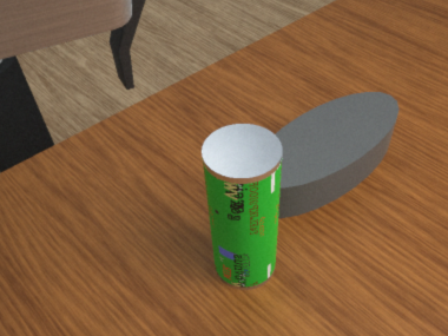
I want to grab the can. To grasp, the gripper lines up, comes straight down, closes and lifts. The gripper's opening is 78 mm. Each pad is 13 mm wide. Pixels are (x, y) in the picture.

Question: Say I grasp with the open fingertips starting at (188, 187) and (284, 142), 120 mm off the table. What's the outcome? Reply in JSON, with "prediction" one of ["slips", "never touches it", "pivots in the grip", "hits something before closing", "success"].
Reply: {"prediction": "success"}
